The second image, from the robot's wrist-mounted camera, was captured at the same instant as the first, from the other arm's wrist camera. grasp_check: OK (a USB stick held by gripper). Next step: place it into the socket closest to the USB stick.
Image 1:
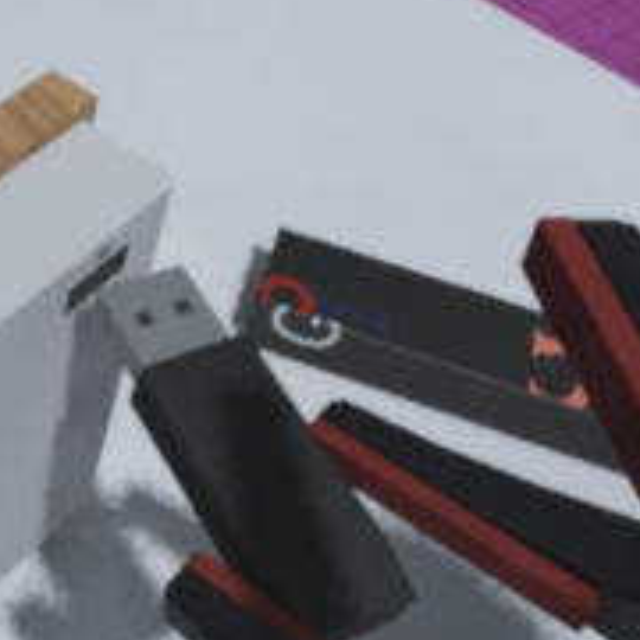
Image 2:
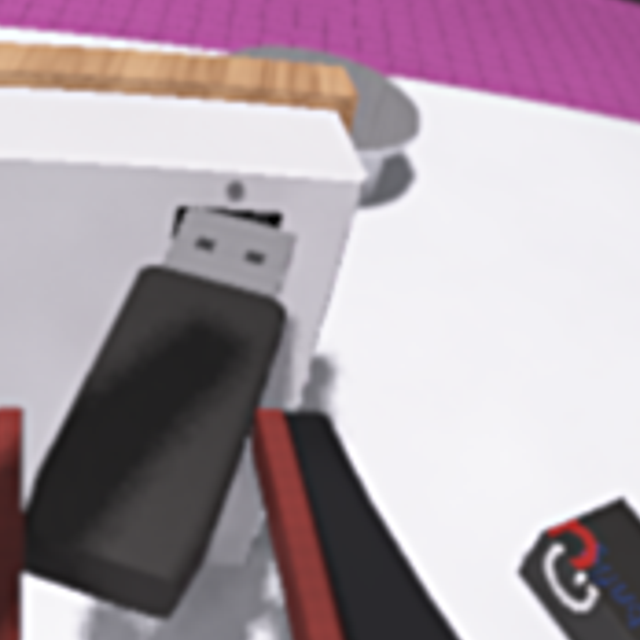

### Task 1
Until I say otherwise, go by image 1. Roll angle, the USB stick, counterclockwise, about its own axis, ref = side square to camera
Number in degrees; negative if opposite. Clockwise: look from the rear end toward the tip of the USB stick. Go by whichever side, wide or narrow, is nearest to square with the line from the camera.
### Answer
-30

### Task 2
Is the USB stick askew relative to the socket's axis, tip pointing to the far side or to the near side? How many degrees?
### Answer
10° to the far side

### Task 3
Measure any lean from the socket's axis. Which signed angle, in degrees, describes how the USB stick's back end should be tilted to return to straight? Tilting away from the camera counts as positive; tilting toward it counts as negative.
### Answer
+10°

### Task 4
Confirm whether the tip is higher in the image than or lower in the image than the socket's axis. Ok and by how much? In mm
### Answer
1.9 mm higher

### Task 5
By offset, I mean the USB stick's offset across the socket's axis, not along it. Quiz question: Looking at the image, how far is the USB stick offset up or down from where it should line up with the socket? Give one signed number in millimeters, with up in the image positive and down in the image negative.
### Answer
+1.9 mm

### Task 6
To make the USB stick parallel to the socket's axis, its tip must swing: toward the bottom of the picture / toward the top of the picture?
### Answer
down

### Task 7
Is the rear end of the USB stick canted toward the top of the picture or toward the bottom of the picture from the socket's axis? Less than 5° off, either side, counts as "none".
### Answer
down

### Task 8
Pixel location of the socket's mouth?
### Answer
x=96, y=279

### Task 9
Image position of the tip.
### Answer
x=135, y=287

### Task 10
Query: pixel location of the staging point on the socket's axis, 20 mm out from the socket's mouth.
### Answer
x=230, y=372

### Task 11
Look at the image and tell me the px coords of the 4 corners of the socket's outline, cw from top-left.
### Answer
x=68, y=291, x=129, y=241, x=123, y=267, x=62, y=317

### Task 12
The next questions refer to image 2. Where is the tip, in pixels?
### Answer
x=240, y=234

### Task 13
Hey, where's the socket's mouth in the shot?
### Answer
x=227, y=226

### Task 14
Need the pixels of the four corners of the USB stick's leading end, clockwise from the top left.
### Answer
x=189, y=204, x=297, y=233, x=291, y=264, x=185, y=236

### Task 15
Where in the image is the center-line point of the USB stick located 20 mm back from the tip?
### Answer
x=188, y=361

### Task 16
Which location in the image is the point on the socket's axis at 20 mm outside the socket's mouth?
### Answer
x=255, y=343

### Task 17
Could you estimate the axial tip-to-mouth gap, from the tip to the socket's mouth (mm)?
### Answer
5.3

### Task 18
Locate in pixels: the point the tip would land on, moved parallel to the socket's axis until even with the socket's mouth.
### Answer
x=233, y=206

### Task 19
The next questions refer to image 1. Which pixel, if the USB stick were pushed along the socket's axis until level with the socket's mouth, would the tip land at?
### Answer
x=101, y=263

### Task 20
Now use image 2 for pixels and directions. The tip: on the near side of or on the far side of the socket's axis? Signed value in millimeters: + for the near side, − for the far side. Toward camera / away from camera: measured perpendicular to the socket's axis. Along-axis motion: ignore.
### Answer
+2.4
